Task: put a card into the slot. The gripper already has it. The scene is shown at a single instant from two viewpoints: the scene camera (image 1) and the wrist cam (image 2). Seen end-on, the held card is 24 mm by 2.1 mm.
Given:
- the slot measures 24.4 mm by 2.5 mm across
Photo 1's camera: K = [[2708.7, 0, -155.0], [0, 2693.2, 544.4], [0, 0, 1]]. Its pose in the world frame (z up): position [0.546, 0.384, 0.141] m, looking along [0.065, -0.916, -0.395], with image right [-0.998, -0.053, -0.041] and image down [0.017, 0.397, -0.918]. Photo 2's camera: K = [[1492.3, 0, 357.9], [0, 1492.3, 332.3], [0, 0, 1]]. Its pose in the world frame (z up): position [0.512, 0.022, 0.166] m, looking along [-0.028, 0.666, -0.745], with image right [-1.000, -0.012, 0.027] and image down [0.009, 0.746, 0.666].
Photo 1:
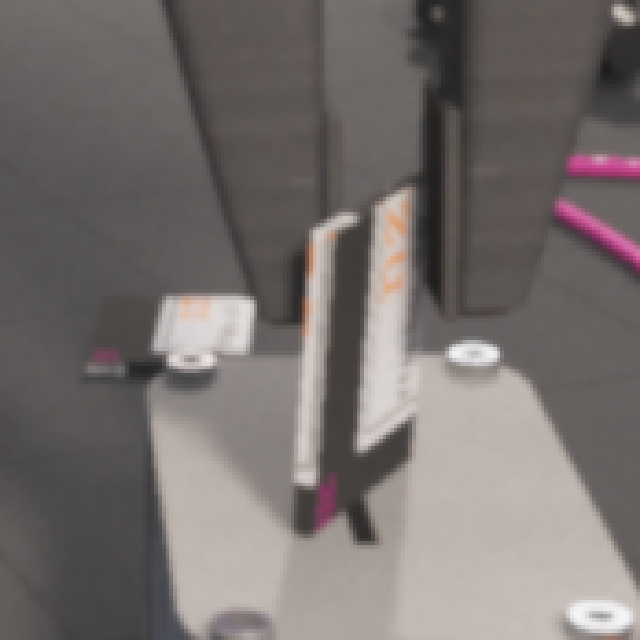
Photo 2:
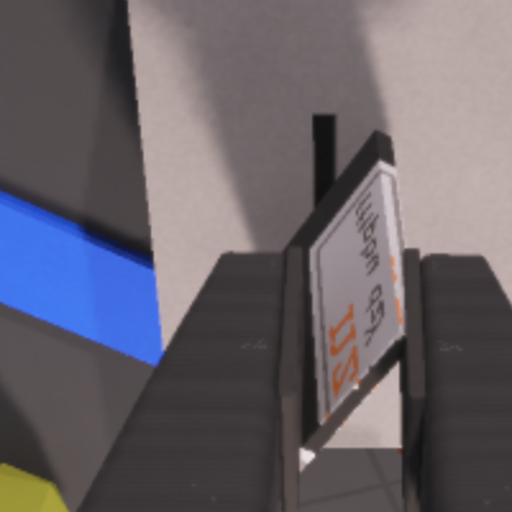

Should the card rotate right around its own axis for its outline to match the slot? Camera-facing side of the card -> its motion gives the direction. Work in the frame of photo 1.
yes
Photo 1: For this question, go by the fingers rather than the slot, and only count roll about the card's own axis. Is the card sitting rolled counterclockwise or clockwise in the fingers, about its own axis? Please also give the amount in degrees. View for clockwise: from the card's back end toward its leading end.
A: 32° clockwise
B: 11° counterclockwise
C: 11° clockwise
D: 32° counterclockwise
A
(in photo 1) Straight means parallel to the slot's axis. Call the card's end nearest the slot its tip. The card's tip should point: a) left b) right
b
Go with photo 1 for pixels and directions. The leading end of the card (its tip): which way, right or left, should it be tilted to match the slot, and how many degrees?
Right, 2°
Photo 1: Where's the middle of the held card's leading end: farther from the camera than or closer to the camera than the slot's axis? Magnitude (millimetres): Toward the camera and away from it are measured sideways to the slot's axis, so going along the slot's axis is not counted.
closer, 0.1 mm
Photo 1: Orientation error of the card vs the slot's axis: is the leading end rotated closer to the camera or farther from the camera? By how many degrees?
farther, 1°
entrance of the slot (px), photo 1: (352, 498)
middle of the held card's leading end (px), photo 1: (353, 496)
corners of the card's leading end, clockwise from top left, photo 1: (291, 534), (392, 457), (411, 461), (310, 539)
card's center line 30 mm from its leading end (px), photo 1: (374, 220)
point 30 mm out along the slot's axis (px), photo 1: (362, 220)
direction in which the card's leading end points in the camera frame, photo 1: [0.01, 0.91, 0.42]
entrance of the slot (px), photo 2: (324, 205)
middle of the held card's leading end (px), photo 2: (324, 208)
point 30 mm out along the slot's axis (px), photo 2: (328, 392)
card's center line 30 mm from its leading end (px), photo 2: (339, 400)
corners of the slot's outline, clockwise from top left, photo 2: (312, 114), (336, 113), (335, 289), (314, 289)
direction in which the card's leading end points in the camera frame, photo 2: [-0.06, -0.68, 0.73]
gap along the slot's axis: 0.2 mm
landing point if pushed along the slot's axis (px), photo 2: (324, 207)
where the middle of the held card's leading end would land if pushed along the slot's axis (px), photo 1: (353, 498)
